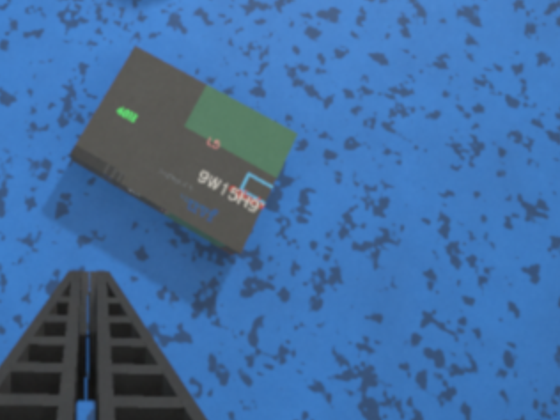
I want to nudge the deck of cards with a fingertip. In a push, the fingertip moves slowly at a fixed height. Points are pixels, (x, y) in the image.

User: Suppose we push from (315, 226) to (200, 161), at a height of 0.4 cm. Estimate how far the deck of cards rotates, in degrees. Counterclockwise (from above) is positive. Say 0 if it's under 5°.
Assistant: 0
